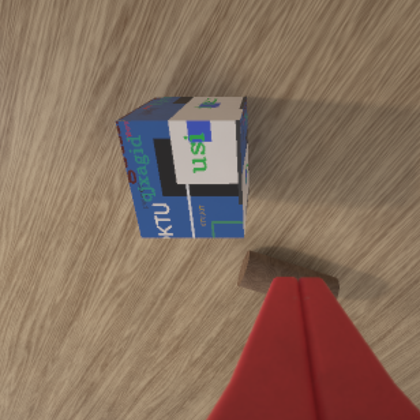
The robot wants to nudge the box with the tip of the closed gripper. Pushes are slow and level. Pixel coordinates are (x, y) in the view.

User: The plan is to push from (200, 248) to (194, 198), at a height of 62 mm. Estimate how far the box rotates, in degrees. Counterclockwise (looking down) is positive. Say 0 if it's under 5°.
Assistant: 0
